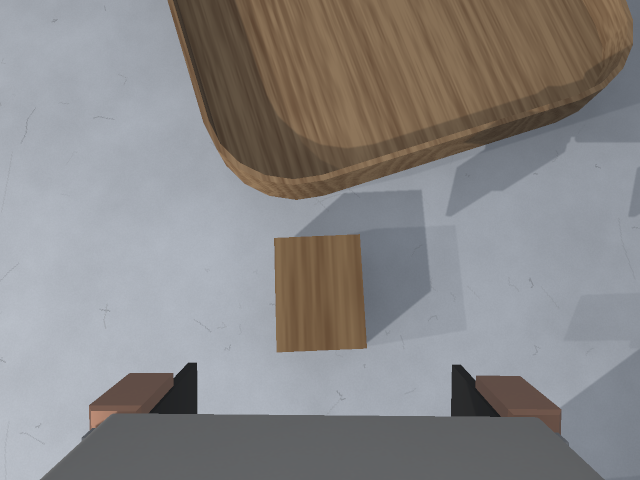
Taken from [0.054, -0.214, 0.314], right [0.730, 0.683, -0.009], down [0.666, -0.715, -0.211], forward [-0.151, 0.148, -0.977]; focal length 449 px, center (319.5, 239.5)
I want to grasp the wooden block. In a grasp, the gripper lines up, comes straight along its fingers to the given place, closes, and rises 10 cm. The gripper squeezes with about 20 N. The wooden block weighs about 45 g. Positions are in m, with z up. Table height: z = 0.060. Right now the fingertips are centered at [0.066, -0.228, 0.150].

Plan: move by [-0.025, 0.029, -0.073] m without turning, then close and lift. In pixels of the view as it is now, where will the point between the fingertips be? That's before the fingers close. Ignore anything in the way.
[326, 298]

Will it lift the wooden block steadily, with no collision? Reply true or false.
true
